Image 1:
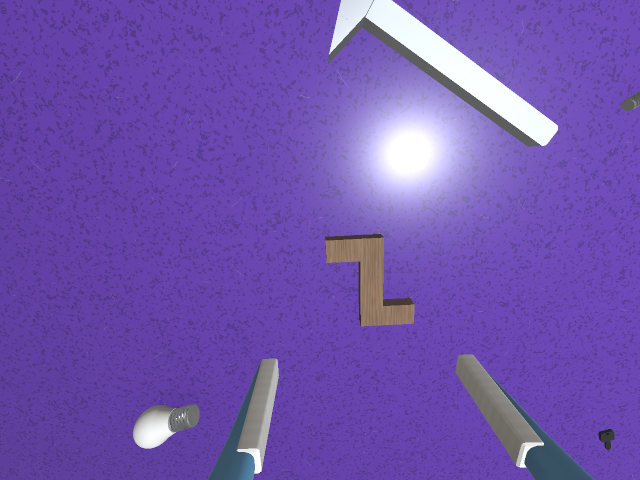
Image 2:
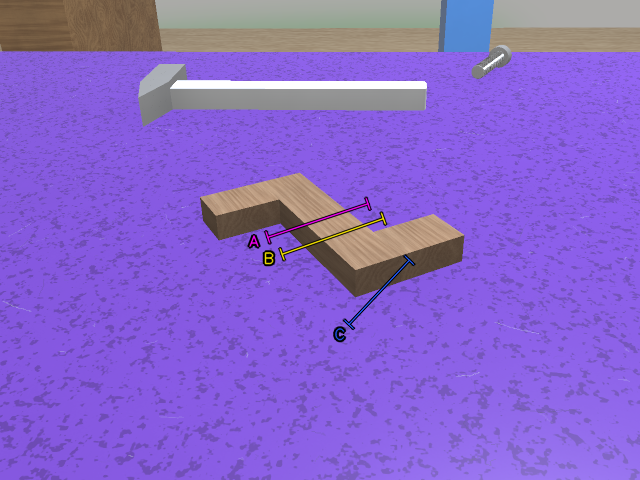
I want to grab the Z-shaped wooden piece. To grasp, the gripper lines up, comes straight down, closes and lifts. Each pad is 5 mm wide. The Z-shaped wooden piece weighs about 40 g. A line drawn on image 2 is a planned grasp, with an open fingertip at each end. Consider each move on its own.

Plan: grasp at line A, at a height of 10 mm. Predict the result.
It's held firmly, and lifts cleanly.

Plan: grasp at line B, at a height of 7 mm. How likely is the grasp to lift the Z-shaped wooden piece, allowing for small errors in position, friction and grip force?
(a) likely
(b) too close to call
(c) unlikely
a
